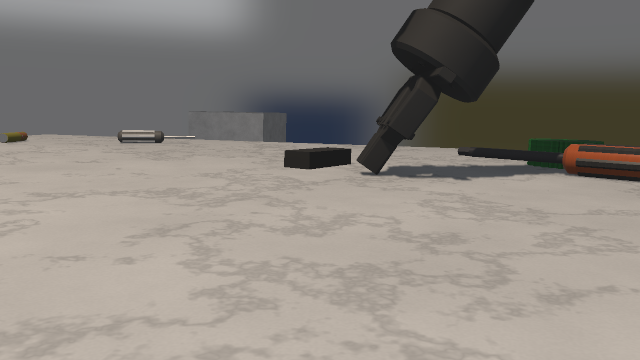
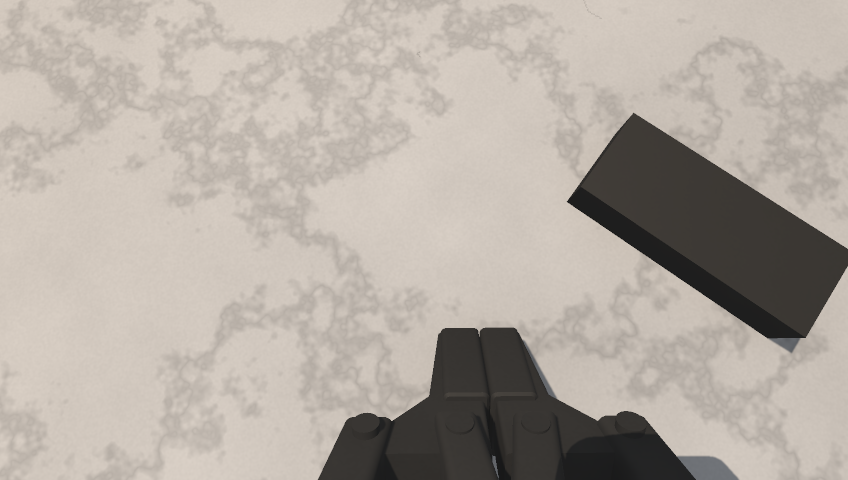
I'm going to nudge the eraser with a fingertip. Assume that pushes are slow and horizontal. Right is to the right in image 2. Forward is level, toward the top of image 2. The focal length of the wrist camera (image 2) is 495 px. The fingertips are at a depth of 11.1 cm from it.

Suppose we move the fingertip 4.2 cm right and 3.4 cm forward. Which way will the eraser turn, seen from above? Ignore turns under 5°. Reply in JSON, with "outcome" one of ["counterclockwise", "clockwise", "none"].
{"outcome": "clockwise"}
